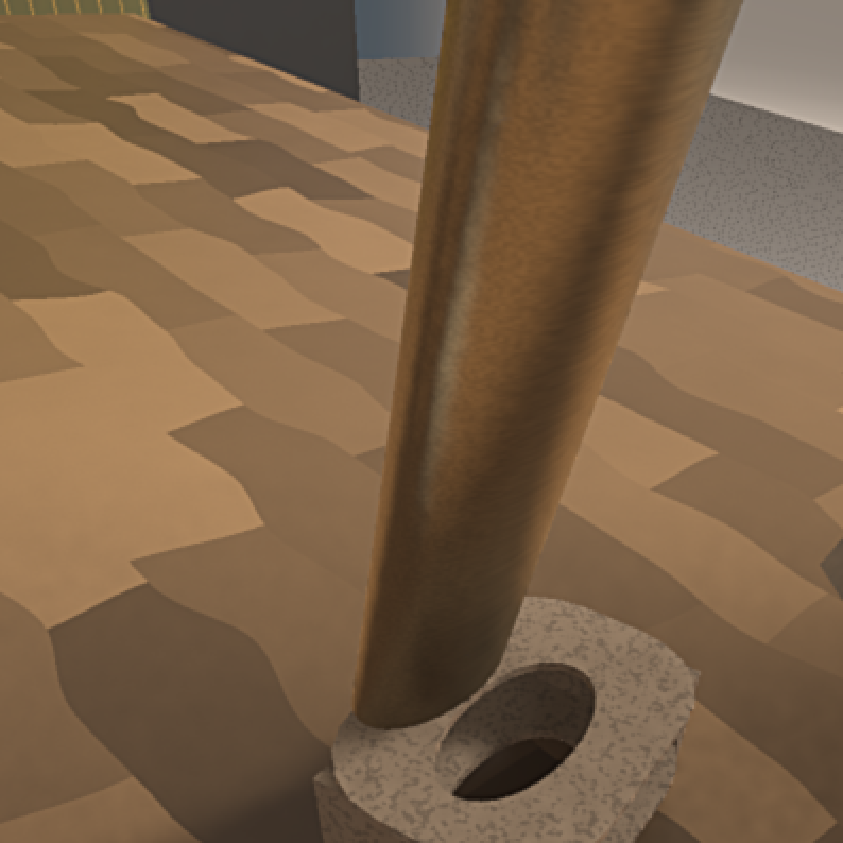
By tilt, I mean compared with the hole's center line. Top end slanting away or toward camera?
toward
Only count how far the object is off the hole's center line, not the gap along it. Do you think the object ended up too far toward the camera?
No
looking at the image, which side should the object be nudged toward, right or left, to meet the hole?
right
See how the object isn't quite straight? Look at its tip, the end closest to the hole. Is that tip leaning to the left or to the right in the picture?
Left
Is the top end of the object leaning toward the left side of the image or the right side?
Right side
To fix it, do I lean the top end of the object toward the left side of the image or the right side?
Left side
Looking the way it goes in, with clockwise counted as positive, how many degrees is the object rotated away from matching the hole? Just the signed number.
+9
